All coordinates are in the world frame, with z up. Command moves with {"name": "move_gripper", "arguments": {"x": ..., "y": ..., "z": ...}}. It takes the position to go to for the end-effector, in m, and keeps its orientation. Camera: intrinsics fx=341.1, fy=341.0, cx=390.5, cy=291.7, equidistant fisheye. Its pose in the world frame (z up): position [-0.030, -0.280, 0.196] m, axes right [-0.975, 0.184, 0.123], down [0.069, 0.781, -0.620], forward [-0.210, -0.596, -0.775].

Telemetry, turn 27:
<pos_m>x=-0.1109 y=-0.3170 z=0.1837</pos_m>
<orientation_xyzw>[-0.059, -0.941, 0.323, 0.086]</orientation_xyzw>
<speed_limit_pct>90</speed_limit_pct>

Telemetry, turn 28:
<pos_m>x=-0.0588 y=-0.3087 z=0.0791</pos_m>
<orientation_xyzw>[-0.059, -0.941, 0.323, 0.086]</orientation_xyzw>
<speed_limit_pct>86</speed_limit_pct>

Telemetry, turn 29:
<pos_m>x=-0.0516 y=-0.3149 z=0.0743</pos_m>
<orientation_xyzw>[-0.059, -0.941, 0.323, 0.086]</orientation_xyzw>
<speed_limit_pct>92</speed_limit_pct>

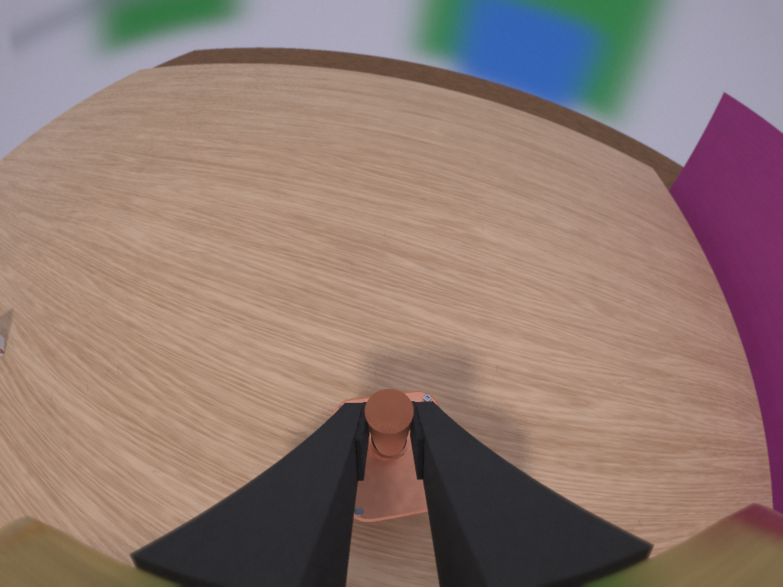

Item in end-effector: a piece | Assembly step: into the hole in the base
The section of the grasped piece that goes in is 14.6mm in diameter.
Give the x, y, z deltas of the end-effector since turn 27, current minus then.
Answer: x=0.0593 y=0.0021 z=-0.1094
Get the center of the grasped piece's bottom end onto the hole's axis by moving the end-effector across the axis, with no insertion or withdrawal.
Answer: {"name": "move_gripper", "arguments": {"x": -0.0519, "y": -0.3168, "z": 0.0743}}
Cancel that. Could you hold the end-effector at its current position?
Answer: {"name": "move_gripper", "arguments": {"x": -0.0516, "y": -0.3149, "z": 0.0743}}
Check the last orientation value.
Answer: [-0.059, -0.941, 0.323, 0.086]
